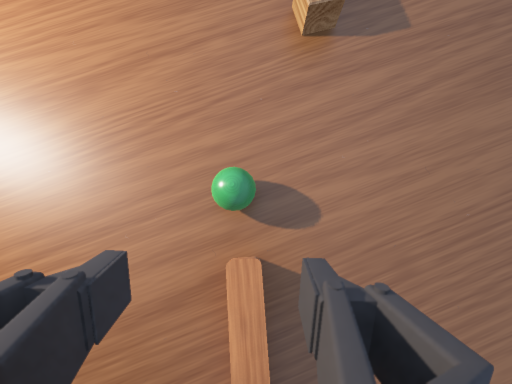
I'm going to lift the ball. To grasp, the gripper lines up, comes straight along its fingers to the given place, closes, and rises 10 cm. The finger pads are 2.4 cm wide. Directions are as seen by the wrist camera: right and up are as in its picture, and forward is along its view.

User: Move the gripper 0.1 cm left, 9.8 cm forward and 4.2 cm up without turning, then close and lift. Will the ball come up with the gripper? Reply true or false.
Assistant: true

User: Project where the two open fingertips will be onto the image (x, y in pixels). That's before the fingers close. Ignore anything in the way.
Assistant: (189, 185) and (278, 188)
